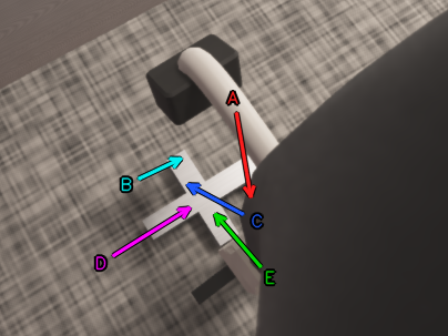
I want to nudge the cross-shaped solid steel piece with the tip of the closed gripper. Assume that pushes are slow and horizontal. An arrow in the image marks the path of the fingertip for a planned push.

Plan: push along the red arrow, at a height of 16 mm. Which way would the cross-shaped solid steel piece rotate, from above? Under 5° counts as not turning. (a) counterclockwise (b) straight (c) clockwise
c
